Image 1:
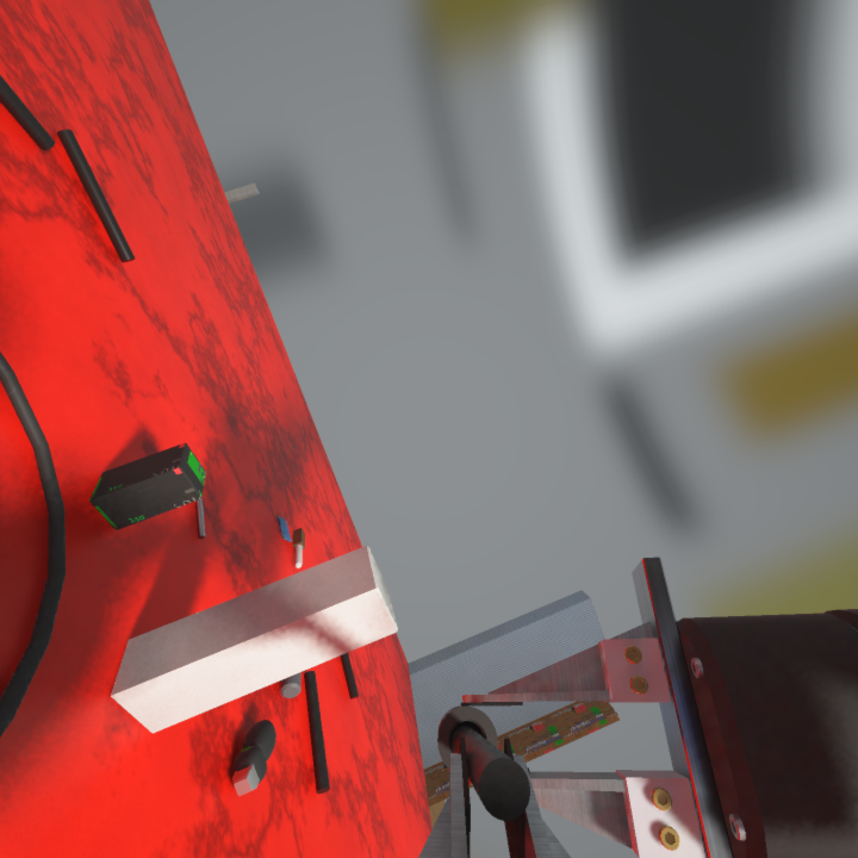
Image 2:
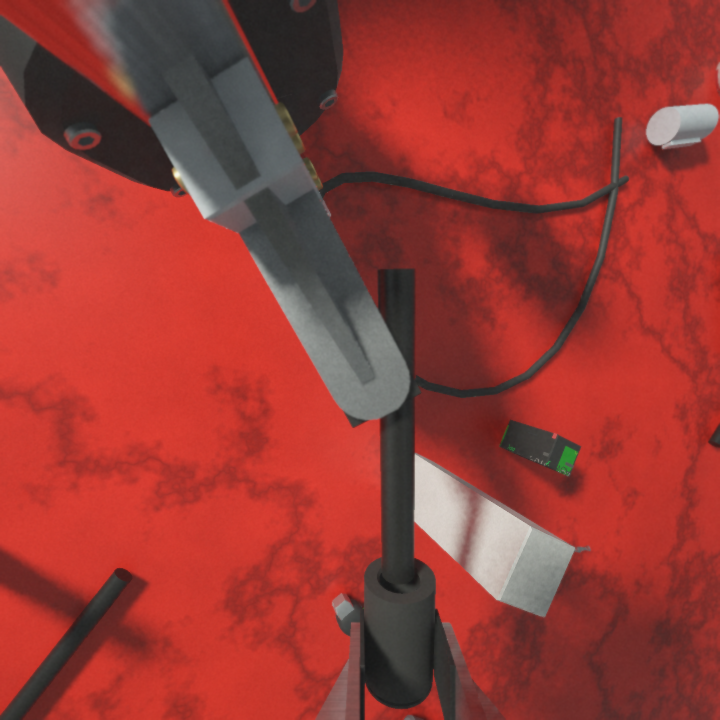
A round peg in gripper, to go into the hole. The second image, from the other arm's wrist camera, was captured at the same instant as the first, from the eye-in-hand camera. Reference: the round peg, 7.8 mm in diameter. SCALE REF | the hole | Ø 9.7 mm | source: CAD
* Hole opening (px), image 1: (467, 741)
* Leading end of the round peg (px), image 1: (465, 742)
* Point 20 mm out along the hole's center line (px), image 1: (472, 746)
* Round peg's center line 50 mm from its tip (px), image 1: (487, 768)
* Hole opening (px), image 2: (399, 577)
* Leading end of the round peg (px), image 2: (398, 572)
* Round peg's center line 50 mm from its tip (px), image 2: (396, 367)
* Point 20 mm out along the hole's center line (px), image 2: (401, 498)
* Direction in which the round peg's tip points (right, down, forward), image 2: [0.02, 0.98, 0.20]
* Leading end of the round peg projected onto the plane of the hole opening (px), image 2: (398, 575)
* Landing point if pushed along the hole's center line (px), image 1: (465, 742)
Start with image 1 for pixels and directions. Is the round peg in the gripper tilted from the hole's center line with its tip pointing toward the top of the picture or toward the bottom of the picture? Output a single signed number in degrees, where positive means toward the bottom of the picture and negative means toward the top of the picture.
-1
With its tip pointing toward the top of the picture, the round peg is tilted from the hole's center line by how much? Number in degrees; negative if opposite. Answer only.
1
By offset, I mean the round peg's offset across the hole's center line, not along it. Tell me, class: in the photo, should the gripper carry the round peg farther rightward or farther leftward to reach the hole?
It should carry it farther rightward.
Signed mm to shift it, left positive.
-0.7 mm
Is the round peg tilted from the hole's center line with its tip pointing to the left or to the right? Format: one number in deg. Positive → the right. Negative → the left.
-2
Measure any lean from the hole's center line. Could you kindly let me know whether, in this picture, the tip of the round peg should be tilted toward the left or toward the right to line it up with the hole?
The tip should be tilted toward the right.
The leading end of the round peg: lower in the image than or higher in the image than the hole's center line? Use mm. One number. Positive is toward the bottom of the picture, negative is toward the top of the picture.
0.4
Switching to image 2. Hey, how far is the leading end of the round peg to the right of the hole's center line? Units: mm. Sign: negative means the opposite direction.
-0.4
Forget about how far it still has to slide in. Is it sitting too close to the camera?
No
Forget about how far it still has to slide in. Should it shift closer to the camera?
Yes
